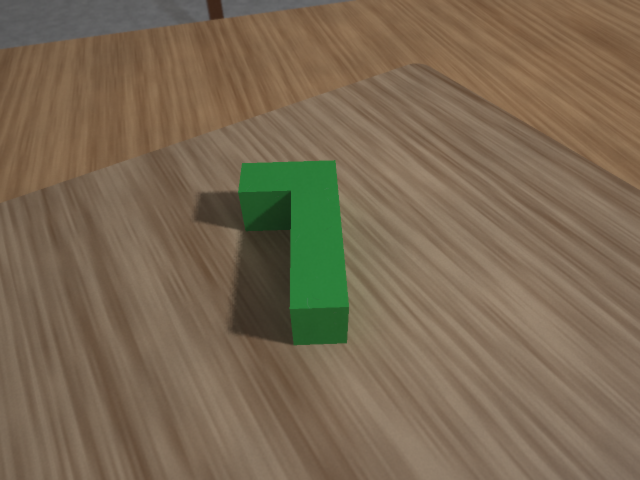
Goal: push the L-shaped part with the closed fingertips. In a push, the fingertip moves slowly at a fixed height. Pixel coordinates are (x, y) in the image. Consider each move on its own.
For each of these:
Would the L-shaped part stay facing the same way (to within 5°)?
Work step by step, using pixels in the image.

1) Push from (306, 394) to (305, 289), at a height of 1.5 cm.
Center of mass: (305, 232)
The line of the push goes through the center of mass.
That leaves almost no lever to turn it.
Answer: Yes.

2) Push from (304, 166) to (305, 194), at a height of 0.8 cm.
Center of mass: (305, 232)
The line of the push goes through the center of mass.
That leaves almost no lever to turn it.
Answer: Yes.

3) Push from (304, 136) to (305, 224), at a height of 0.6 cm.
Center of mass: (305, 232)
The line of the push goes through the center of mass.
That leaves almost no lever to turn it.
Answer: Yes.

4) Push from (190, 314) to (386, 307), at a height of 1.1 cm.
Center of mass: (305, 232)
Looking along the push, its line passes 3.8 cm right of the center of mass.
Pushing on the right turns it counterclockwise.
Answer: No.

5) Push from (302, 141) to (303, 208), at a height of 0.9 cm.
Center of mass: (305, 232)
Looking along the push, its line passes 0.1 cm right of the center of mass.
That leaves almost no lever to turn it.
Answer: Yes.

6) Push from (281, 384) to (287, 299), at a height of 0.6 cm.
Center of mass: (305, 232)
Looking along the push, its line passes 0.6 cm left of the center of mass.
The fingertip meets that side 38° from head-on, so it slides along it, and the force ends up near the center of mass.
Answer: Yes.
